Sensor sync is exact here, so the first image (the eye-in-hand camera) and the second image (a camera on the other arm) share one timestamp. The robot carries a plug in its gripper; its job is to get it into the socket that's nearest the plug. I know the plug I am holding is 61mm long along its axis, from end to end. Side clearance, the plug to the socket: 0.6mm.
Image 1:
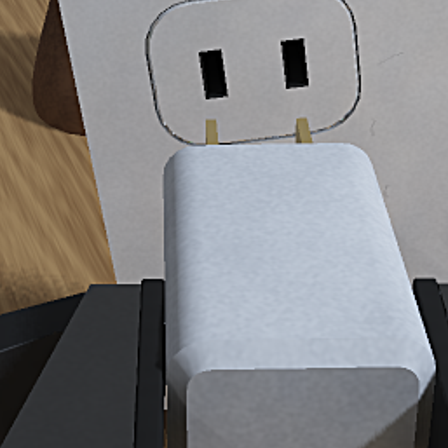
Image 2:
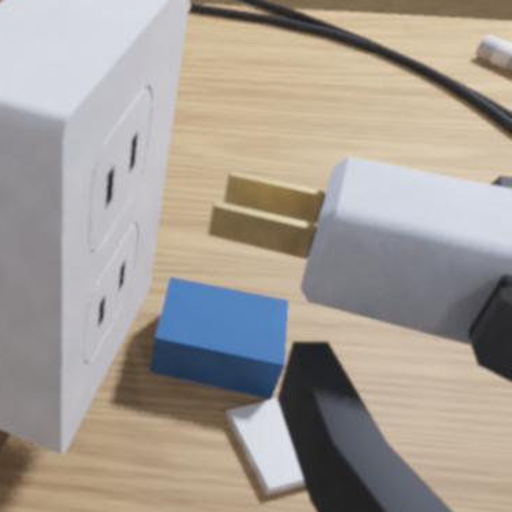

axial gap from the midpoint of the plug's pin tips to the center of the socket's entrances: 20 mm
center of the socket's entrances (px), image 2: (122, 169)
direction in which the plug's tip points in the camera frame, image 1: [-0.01, -0.44, 0.90]
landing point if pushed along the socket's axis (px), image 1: (248, 73)
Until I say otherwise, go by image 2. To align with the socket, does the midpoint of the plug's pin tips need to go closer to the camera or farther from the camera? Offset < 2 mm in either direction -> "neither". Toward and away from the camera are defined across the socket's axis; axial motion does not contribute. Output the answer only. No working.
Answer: neither
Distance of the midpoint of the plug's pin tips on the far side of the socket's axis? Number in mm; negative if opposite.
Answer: 0
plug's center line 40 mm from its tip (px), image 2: (450, 256)
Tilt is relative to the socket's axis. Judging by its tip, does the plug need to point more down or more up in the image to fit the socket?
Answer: up
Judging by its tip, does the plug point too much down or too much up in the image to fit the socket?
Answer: down
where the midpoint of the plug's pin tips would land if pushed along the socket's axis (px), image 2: (119, 175)
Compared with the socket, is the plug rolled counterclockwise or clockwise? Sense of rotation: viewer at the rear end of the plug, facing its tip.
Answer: clockwise
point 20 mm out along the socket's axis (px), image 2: (221, 196)
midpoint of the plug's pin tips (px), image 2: (218, 202)
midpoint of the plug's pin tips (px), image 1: (255, 137)
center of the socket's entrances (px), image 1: (254, 69)
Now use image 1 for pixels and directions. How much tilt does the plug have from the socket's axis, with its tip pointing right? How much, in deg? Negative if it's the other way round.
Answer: -1
